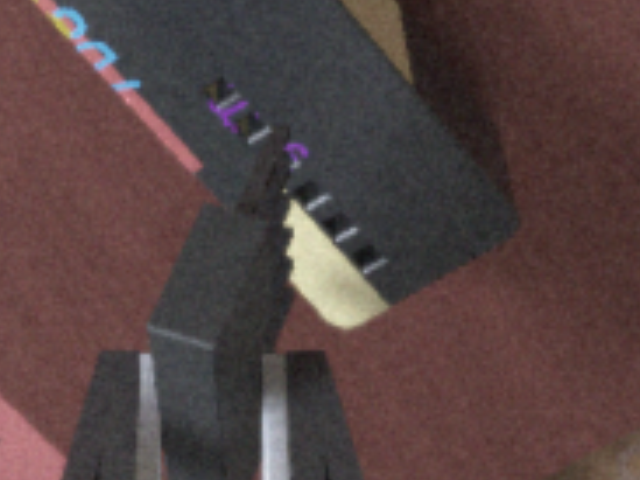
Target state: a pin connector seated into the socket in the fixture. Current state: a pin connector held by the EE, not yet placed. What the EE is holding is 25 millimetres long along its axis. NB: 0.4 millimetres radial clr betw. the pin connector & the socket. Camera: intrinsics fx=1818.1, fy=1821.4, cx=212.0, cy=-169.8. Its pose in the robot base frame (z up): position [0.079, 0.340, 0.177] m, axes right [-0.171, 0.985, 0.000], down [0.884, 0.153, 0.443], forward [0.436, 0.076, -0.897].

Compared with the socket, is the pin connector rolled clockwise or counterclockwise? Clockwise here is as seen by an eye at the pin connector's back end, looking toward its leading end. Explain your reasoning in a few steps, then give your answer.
Across its leading end, its midline runs from (278, 212) to (292, 216)
Matched to the socket, that would run from (279, 215) to (291, 212)
So it's rolled about 37° clockwise
So: clockwise
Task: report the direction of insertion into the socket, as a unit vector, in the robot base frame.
[0.00, 0.00, -1.00]
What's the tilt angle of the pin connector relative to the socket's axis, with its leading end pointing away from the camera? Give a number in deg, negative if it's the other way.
-15
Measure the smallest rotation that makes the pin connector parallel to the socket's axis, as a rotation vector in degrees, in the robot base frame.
[-18, -19, 0]
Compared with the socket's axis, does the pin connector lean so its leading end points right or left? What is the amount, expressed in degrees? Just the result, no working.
22° right
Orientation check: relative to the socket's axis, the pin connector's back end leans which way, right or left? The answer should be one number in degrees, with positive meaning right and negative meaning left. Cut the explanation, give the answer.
-22
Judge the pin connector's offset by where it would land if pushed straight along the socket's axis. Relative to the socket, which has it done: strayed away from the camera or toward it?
toward
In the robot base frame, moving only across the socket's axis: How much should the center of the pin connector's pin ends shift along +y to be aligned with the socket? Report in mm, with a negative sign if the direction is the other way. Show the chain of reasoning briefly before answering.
Move right ≈ 1.2 mm, along [-0.24, 0.97, 0.00]
Move farther from the camera ≈ 1.2 mm, along [0.97, 0.24, 0.00]
y: 1.2 × 0.97 + 1.2 × 0.24 = 1.5 mm
So: 1.5
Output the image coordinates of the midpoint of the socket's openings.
(295, 178)
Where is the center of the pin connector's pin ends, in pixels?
(285, 214)
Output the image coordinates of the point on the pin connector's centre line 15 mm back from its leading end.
(231, 343)
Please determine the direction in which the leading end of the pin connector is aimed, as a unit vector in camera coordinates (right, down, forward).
[0.36, -0.64, 0.68]
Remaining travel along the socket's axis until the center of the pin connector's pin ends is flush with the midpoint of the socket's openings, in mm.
7.1 mm
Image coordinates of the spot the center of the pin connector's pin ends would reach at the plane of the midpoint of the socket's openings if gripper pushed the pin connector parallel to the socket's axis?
(282, 168)
